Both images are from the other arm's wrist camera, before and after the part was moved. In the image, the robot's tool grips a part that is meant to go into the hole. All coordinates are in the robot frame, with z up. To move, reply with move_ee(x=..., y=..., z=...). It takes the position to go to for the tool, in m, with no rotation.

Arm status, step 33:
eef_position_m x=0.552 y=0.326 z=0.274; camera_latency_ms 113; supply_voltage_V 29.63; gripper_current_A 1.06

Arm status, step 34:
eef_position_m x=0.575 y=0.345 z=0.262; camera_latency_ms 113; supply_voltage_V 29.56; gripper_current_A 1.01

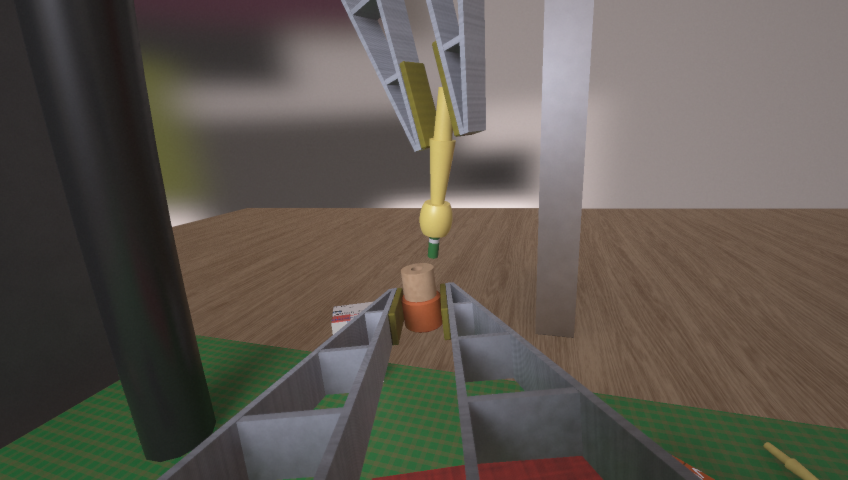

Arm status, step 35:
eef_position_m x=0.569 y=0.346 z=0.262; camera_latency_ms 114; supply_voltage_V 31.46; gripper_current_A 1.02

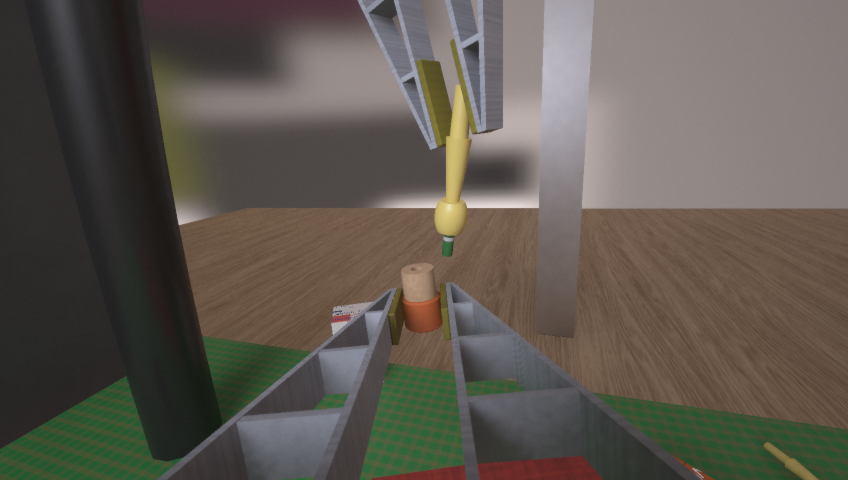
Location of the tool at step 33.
x=0.552 y=0.326 z=0.274

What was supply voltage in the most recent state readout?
31.46 V

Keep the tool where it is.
move_ee(x=0.569, y=0.346, z=0.262)
